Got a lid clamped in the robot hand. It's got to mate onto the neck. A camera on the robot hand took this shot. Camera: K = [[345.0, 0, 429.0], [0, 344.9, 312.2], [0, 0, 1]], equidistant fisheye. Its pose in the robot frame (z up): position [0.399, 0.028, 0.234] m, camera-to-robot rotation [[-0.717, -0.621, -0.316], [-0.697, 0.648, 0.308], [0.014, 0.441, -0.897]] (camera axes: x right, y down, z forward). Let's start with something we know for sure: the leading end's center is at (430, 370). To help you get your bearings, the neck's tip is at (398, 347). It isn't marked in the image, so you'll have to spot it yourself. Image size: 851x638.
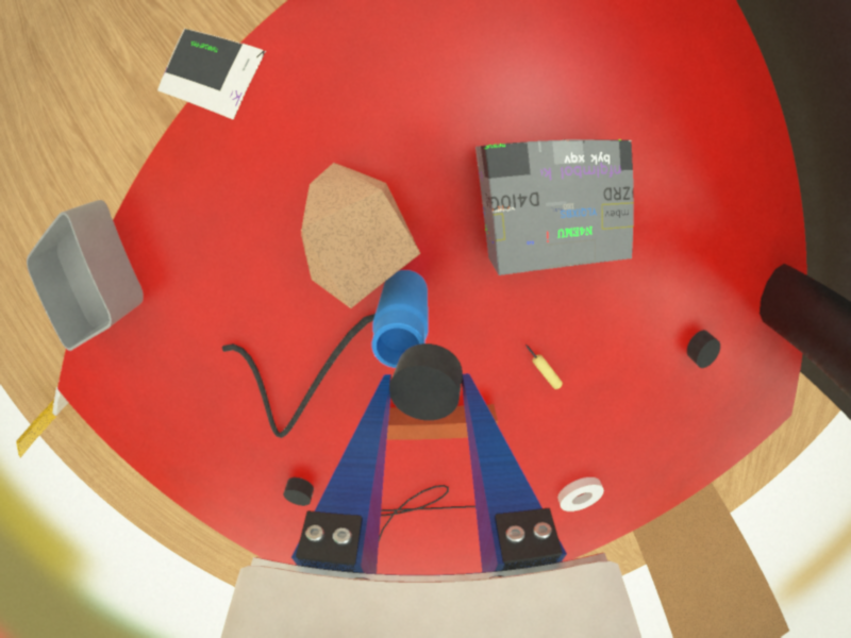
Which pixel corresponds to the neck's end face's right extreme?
(423, 348)
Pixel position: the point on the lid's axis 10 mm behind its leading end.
(426, 382)
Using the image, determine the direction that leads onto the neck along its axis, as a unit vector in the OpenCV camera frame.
[-0.01, -0.44, 0.90]
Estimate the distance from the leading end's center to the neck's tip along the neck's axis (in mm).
9
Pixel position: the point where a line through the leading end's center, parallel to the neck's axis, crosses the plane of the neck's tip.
(429, 361)
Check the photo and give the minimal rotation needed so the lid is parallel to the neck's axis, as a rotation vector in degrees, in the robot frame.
[7, -7, 0]
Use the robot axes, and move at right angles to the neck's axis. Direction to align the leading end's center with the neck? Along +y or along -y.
+y
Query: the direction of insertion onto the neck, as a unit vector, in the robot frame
[0.00, 0.00, -1.00]
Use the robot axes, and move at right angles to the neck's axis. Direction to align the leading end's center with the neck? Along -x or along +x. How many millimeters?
18 mm +x
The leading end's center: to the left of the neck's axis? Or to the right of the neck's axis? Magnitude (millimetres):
17 mm right
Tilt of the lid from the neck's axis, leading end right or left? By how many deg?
10° right
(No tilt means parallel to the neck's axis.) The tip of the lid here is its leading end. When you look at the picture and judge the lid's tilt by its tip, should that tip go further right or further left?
The tip should go further left.
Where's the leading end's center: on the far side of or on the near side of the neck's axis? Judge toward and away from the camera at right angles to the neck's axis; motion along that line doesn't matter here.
Far side
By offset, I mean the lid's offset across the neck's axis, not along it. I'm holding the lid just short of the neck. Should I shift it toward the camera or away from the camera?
I should shift it toward the camera.
